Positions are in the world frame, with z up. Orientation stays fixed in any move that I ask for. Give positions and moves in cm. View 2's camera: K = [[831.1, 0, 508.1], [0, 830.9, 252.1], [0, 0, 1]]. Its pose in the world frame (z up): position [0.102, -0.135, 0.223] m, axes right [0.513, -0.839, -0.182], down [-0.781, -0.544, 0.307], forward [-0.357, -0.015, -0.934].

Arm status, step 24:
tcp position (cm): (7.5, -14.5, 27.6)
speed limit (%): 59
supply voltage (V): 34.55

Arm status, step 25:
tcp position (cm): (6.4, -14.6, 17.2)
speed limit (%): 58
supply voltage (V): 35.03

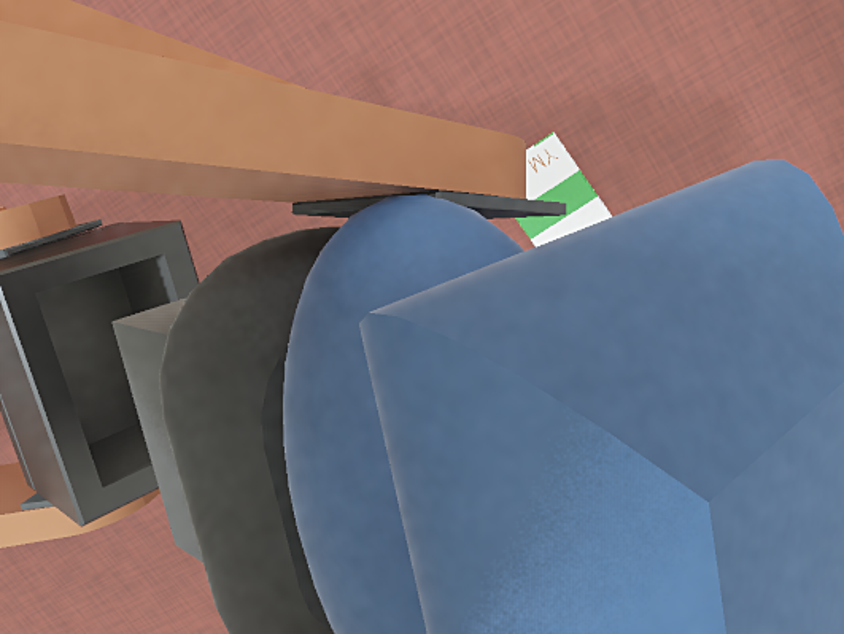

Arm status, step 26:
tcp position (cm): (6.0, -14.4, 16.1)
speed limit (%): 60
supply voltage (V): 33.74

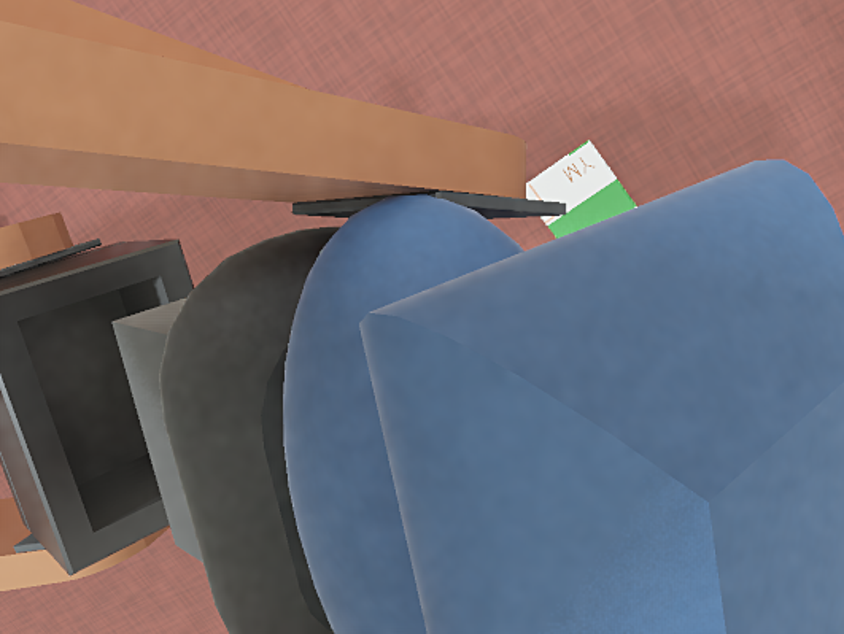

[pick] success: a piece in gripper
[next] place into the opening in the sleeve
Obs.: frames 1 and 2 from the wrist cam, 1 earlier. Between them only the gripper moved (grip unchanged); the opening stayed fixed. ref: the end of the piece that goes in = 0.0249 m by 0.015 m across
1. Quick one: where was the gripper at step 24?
(7.5, -14.5, 27.6)
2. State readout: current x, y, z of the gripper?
(6.0, -14.4, 16.1)
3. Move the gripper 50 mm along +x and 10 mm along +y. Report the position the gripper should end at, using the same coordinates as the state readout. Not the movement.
(11.0, -13.4, 16.1)
